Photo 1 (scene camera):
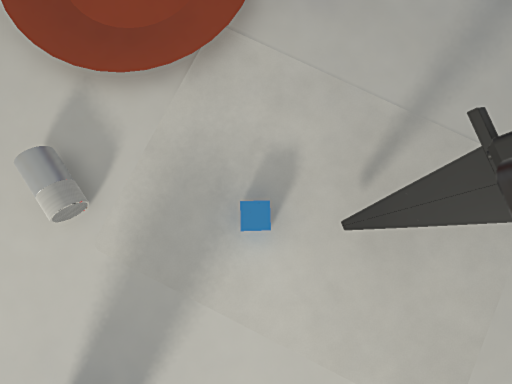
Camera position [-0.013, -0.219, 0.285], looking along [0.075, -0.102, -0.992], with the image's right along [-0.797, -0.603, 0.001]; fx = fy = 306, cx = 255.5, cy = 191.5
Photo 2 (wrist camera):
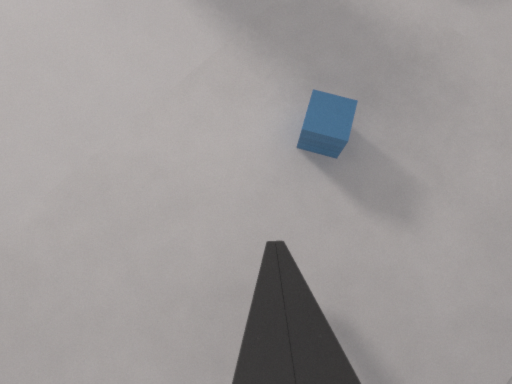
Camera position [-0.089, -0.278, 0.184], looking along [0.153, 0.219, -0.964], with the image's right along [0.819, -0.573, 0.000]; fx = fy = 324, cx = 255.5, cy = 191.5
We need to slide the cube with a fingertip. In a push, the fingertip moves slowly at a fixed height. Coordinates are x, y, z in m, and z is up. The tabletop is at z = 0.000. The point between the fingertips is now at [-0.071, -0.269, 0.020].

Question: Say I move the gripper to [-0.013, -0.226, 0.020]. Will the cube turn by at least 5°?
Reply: Yes.

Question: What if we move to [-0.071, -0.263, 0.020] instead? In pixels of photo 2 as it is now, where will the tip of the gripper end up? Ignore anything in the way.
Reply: [268, 236]

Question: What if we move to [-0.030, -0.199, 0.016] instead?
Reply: [261, 106]

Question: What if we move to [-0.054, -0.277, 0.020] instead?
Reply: [312, 239]

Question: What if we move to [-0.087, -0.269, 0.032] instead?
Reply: [248, 263]
